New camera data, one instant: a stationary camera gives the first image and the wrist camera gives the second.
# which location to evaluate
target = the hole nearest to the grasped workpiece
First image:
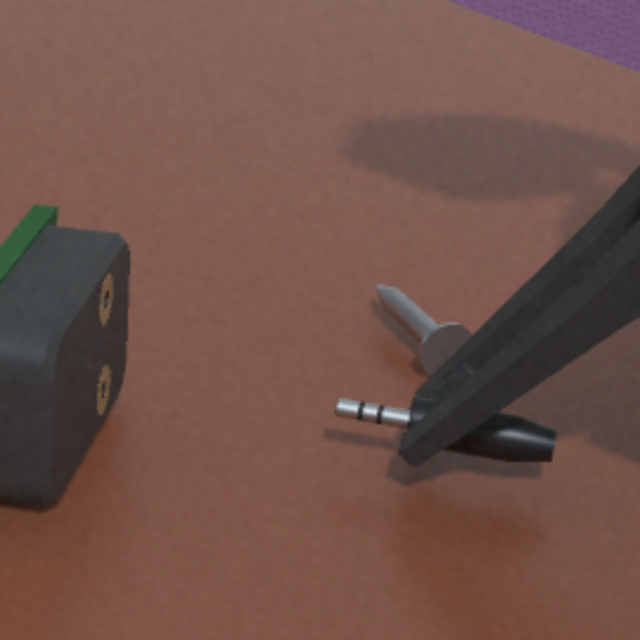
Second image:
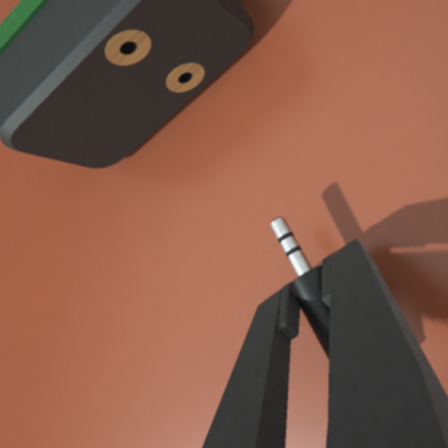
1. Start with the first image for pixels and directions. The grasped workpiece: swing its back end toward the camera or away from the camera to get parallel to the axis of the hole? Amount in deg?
Toward, 0.3 degrees
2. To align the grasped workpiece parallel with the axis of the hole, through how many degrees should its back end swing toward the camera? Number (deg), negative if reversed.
+0.3
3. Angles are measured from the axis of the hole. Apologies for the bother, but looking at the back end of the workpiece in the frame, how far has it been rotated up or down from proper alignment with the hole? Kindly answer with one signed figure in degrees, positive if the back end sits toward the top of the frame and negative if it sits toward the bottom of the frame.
-2.6°
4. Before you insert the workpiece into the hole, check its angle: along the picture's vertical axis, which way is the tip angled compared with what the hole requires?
Up
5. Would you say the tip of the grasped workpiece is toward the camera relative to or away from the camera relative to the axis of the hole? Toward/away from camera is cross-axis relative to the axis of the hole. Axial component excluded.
Away
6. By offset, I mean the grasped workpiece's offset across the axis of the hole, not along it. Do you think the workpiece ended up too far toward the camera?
No
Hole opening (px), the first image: [103, 389]
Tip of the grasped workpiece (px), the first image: [335, 406]
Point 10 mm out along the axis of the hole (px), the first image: [155, 397]
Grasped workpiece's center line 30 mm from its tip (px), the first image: [501, 436]
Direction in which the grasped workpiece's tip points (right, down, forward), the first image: [-0.95, -0.17, 0.28]
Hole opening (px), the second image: [185, 77]
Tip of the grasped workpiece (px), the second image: [276, 219]
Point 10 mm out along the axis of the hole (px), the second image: [202, 110]
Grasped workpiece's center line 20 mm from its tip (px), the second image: [320, 300]
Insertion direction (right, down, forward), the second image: [-0.47, -0.85, 0.25]
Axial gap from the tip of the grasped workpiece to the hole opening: 43.3 mm
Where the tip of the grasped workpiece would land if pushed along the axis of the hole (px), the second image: [192, 66]
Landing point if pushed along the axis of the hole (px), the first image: [108, 376]
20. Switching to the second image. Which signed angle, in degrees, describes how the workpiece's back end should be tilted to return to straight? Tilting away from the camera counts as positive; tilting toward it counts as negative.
-2.6°
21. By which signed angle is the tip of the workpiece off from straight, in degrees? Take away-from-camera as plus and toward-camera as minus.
-2.6°
